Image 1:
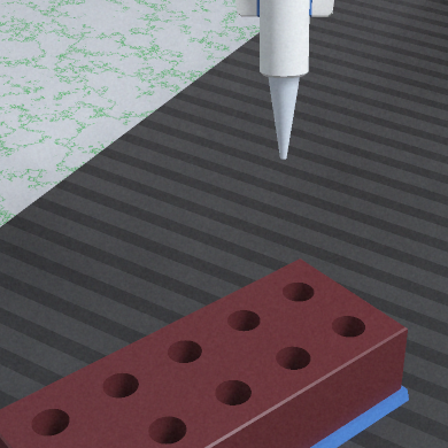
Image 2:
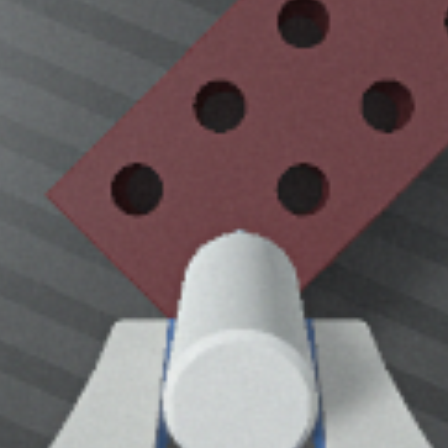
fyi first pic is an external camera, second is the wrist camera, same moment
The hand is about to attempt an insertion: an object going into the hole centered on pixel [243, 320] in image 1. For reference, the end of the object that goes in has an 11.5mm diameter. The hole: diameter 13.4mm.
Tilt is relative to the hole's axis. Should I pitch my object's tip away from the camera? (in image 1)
Yes.
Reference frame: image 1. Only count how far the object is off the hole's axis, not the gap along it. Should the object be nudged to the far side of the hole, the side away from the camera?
No
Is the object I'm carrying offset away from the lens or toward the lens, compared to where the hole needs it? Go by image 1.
It's offset away from the lens.
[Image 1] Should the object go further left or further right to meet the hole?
left
